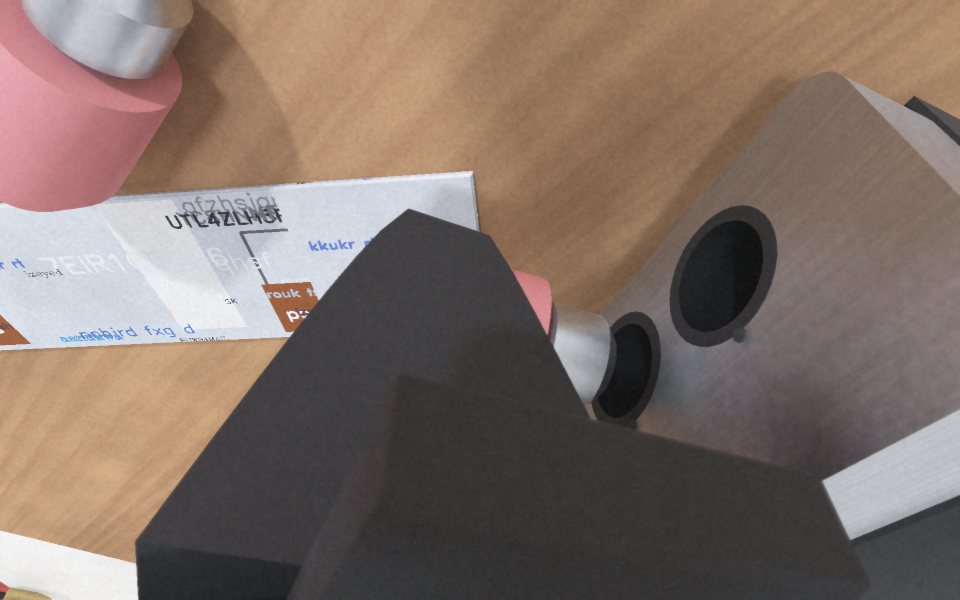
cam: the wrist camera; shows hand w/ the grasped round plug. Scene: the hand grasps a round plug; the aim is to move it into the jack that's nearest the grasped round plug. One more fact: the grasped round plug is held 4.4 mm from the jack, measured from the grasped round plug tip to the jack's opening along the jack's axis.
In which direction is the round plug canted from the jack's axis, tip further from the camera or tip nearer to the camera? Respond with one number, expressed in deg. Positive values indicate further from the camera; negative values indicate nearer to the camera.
-6
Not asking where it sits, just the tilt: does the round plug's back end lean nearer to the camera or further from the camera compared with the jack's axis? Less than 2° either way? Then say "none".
Further
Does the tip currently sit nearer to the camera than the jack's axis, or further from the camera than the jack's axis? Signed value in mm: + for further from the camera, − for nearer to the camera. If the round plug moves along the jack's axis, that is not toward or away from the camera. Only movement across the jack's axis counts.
-0.1
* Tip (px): (600, 364)
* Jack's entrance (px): (622, 370)
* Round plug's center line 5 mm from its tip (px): (573, 357)
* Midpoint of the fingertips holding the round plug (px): (415, 294)
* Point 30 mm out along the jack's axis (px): (461, 324)
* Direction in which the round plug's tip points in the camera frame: [0.95, 0.27, 0.17]
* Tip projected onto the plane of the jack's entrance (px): (622, 370)
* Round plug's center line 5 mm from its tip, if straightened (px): (574, 357)
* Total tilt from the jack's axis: 6°
